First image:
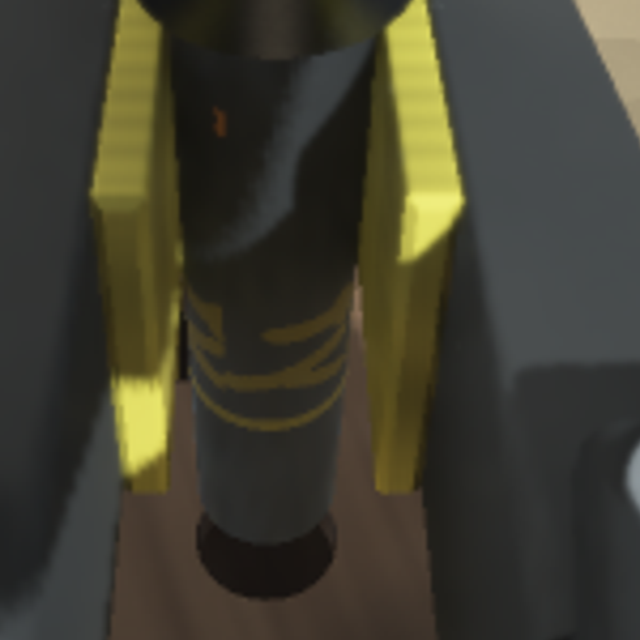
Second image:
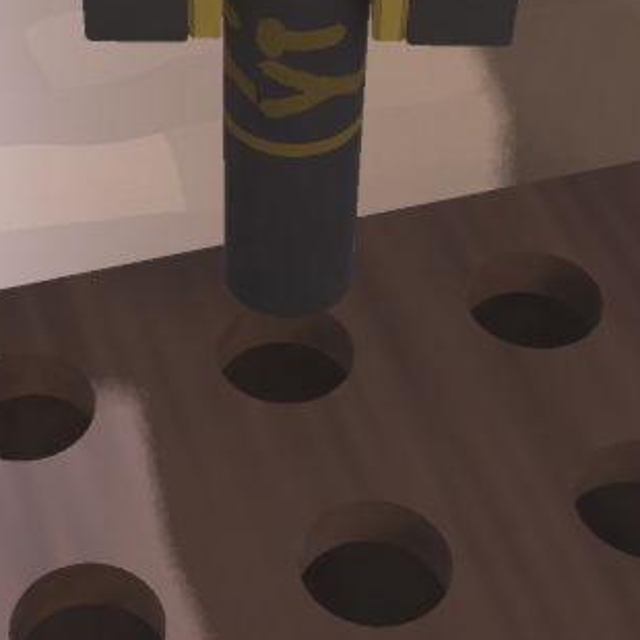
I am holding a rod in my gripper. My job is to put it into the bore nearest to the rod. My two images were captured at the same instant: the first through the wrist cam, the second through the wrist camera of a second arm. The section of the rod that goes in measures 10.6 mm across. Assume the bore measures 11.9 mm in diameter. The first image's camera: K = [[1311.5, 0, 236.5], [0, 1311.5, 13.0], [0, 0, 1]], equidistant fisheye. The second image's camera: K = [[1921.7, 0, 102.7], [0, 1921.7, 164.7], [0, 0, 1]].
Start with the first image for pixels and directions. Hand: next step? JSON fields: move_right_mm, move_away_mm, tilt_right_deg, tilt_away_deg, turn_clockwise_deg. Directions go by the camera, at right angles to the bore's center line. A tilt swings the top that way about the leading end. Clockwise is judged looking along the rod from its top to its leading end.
{"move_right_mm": 0.1, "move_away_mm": 0.0, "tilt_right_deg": 0, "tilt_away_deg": 0, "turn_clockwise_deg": 0}
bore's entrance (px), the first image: [266, 536]
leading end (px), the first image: [266, 483]
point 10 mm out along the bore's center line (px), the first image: [267, 481]
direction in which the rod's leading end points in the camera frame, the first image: [0.01, 0.75, 0.66]
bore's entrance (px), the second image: [284, 351]
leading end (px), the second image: [288, 271]
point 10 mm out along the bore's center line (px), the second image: [287, 268]
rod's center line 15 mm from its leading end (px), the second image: [292, 133]
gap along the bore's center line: 0.010 m
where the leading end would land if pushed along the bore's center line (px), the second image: [285, 351]
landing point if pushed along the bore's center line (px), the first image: [265, 537]
